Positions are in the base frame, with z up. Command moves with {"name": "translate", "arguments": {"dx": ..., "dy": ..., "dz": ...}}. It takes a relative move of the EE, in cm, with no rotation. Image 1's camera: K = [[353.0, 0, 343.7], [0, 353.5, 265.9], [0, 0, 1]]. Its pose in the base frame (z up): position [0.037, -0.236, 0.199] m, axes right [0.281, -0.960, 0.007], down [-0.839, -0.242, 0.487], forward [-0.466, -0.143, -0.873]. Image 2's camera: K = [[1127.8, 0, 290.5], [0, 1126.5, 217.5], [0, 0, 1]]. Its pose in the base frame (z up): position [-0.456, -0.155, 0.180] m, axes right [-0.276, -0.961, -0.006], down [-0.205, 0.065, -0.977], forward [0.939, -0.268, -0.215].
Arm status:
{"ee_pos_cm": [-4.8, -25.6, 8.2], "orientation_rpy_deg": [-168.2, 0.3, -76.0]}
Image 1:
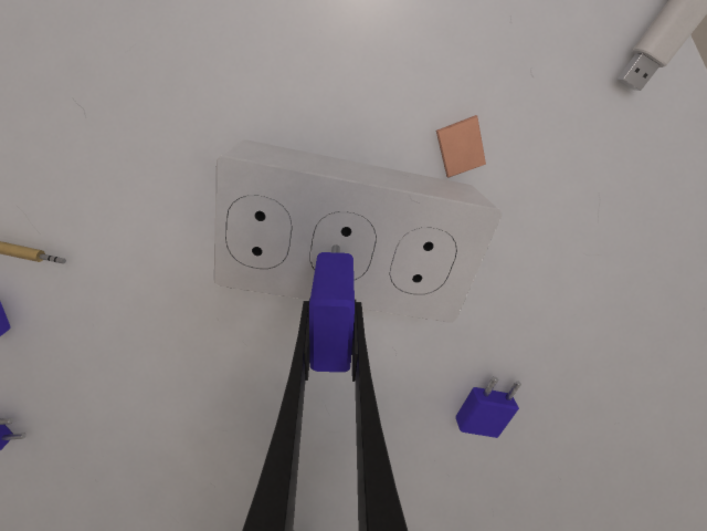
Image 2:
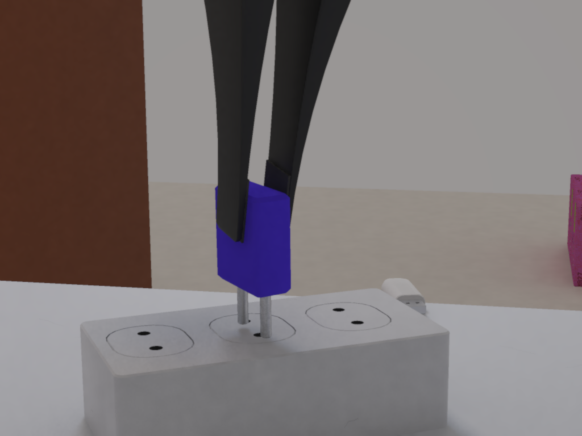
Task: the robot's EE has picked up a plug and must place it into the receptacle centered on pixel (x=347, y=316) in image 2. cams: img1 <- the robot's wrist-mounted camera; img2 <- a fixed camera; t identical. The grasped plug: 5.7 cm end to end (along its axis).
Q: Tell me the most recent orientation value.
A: [-168.2, 0.3, -76.0]
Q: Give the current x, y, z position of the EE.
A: [-4.8, -25.6, 8.2]
